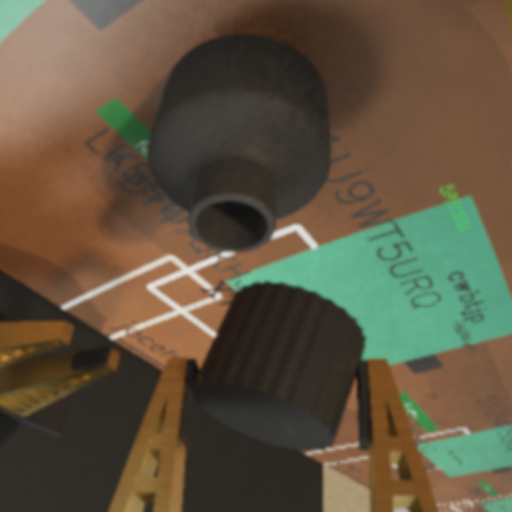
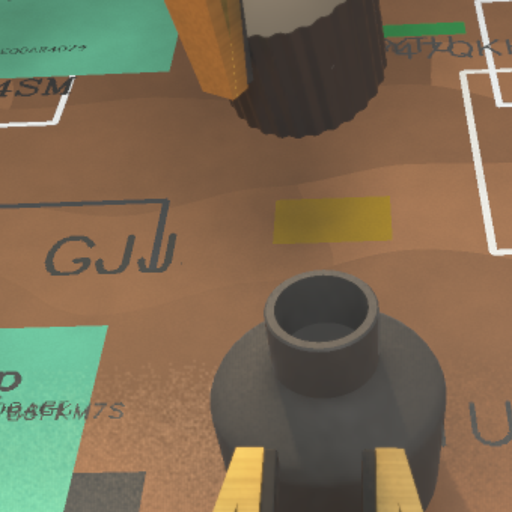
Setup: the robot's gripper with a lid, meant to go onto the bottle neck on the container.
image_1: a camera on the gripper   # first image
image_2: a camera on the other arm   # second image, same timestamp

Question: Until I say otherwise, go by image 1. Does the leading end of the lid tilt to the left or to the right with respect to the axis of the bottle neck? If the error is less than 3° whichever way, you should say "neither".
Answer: right
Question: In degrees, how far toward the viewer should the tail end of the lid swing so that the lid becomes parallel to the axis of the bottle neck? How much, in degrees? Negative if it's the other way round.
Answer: 4
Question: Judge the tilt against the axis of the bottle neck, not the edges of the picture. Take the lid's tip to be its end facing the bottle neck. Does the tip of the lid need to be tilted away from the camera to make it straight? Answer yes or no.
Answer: yes
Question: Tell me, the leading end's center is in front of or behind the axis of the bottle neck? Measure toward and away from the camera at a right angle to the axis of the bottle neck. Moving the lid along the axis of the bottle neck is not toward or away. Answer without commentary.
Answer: in front
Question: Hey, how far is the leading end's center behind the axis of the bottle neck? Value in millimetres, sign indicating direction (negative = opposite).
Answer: -13
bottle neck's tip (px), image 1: [231, 226]
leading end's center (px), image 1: [298, 325]
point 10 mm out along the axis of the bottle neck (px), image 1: [228, 255]
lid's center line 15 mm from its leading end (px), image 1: [273, 387]
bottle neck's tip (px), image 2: [321, 307]
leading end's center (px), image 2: [305, 70]
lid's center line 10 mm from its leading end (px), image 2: [293, 25]
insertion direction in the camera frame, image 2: [0.05, 0.58, 0.81]
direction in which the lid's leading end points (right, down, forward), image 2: [0.17, 0.31, 0.93]
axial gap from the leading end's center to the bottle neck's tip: 38 mm
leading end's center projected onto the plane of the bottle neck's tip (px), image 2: [318, 240]
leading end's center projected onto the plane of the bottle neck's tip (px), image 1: [298, 195]
